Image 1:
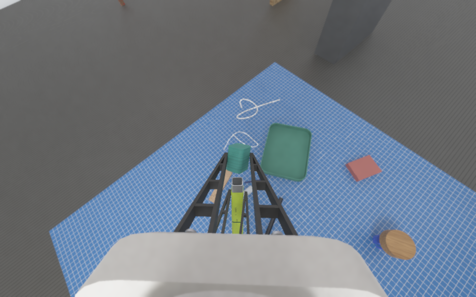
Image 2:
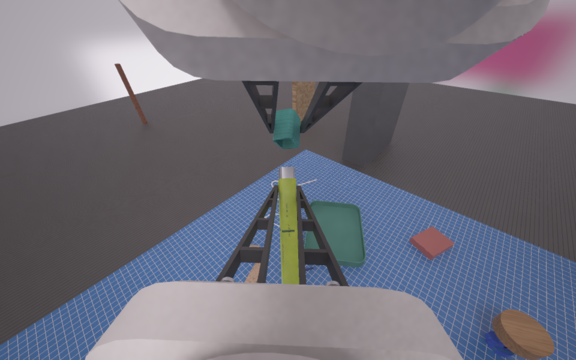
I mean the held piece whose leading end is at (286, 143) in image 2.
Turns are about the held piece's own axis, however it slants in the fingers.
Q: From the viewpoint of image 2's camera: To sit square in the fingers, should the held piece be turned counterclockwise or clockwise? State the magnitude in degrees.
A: clockwise, 27.2°
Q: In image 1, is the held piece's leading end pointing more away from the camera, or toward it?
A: away
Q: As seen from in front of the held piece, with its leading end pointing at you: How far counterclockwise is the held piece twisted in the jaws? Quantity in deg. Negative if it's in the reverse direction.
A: 27.2
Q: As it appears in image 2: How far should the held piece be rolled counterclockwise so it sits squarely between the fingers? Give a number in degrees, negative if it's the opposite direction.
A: -27.2
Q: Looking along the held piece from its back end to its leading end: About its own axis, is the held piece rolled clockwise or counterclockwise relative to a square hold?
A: clockwise
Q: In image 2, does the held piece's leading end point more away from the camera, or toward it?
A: toward
